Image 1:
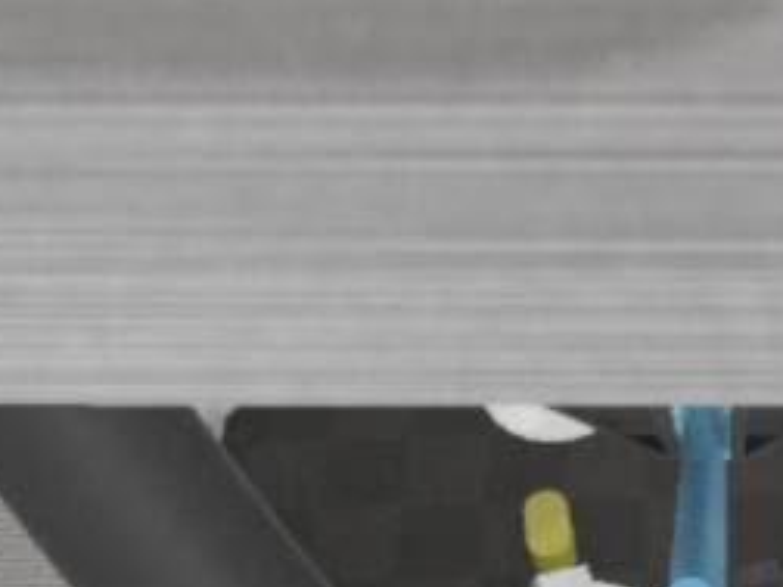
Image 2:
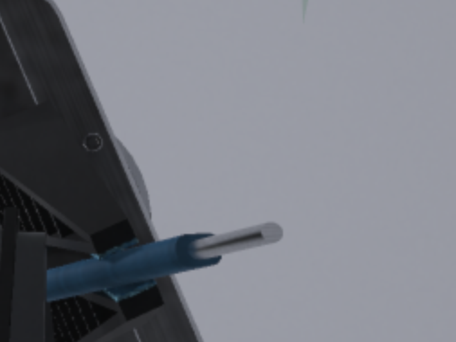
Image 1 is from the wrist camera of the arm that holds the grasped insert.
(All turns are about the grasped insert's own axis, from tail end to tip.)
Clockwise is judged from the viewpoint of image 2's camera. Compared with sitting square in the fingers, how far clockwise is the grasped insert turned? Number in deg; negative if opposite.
19.4

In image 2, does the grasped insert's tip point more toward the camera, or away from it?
Toward
